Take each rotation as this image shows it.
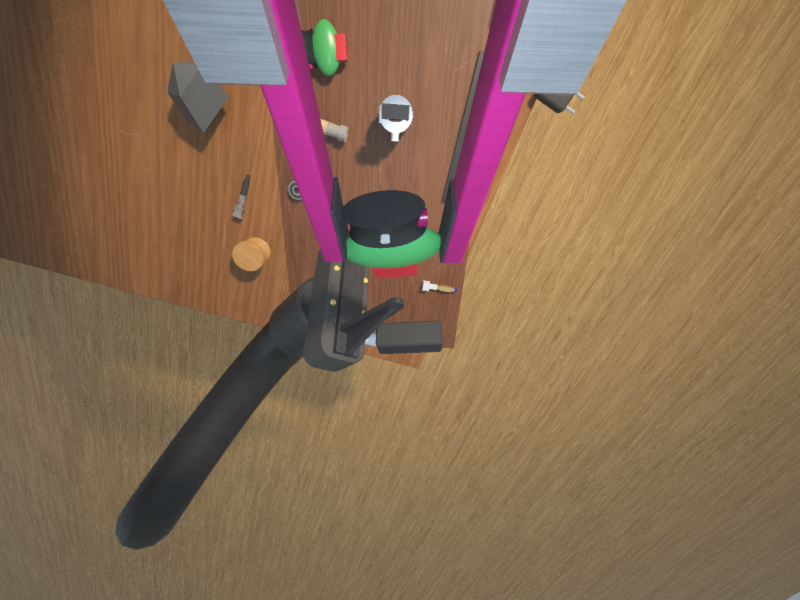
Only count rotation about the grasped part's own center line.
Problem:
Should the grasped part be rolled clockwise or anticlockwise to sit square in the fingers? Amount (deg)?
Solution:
Clockwise, 1.3°
